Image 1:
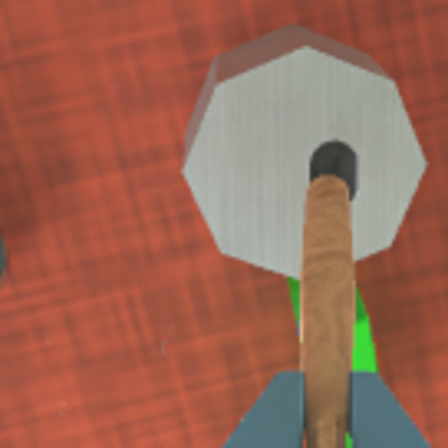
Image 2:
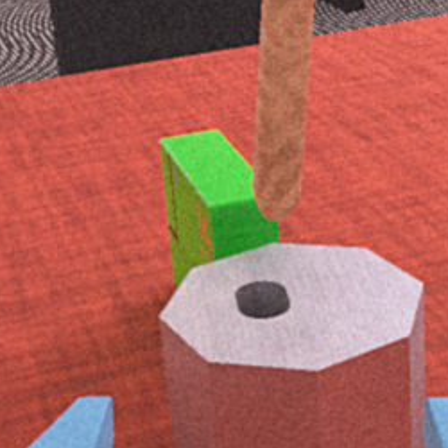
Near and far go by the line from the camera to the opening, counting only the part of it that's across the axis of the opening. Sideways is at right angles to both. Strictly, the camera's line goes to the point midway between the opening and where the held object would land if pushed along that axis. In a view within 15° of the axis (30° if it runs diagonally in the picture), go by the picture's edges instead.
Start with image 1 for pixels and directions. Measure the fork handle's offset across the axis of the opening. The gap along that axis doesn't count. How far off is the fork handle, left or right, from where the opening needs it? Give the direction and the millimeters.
4 mm left
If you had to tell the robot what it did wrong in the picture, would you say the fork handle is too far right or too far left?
I'd say it's too far left.
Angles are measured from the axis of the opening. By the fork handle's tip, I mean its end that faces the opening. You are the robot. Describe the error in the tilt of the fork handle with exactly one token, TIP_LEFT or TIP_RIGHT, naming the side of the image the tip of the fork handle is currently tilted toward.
TIP_RIGHT
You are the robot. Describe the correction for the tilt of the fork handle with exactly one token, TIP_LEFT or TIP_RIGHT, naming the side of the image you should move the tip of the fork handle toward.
TIP_LEFT
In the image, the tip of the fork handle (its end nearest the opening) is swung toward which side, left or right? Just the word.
right
